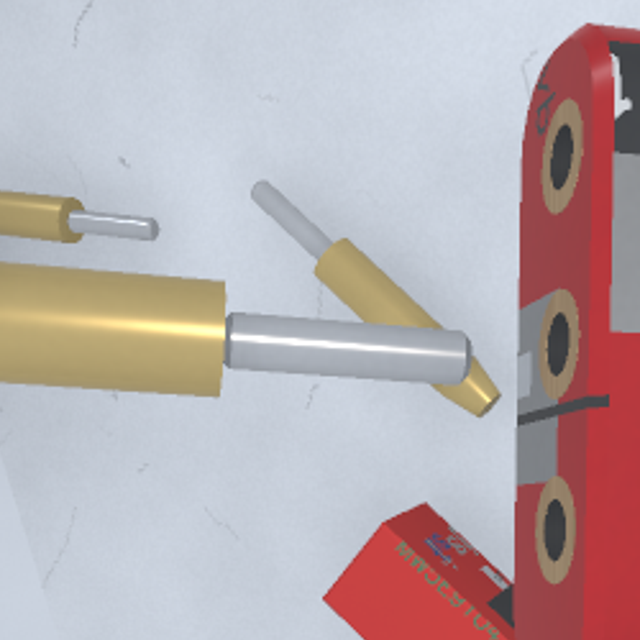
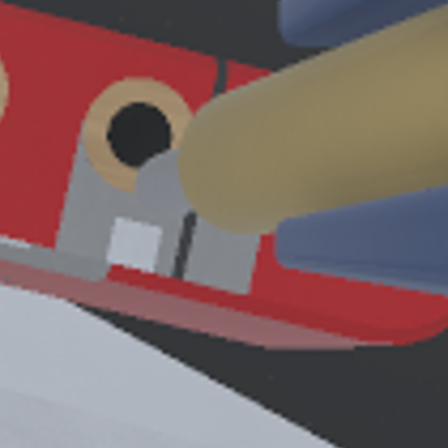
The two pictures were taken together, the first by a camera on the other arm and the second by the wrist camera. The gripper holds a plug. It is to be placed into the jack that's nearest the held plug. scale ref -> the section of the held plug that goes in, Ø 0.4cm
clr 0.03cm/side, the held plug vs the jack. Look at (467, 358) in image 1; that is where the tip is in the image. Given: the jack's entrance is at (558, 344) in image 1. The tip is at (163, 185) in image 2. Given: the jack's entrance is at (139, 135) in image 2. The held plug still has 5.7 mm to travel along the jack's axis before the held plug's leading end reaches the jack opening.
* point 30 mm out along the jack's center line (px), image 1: (130, 322)
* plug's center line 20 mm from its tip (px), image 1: (193, 337)
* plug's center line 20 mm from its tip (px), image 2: (261, 159)
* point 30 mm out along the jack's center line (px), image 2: (306, 67)
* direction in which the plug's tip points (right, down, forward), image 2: [-0.08, -0.03, 1.00]
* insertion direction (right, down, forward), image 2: [-0.12, -0.01, 0.99]
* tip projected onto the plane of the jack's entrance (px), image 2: (137, 193)
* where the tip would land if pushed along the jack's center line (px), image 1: (539, 362)
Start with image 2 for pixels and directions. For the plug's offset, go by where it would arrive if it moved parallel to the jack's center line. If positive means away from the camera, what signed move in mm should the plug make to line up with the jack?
+1.4 mm
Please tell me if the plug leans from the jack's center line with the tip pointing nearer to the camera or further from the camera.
further
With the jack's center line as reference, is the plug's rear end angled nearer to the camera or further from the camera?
nearer
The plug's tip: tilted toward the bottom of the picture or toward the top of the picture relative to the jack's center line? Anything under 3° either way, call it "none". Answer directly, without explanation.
none
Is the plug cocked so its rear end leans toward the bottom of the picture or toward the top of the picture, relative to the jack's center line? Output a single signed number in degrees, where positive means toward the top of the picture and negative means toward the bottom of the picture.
0
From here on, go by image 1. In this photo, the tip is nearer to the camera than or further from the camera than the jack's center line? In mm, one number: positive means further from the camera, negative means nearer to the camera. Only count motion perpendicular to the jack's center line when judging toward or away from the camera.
3.7
